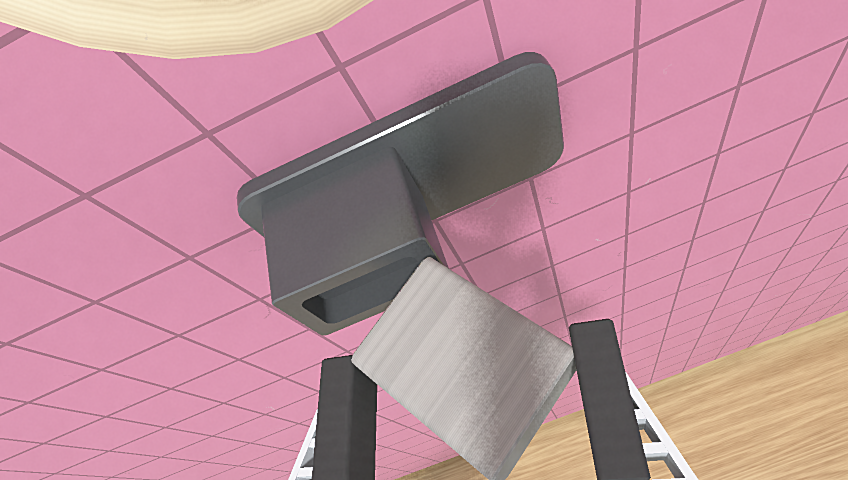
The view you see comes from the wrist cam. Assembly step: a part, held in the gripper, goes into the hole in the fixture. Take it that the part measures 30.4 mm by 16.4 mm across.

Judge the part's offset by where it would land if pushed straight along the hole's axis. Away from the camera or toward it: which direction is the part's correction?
Away from the camera.
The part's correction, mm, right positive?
-6.3 mm
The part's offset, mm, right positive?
6.3 mm
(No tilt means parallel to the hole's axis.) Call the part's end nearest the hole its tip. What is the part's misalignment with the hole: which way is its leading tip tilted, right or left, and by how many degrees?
Left, 33 degrees
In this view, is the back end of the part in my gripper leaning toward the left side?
No
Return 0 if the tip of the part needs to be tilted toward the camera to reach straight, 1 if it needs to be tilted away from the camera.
0
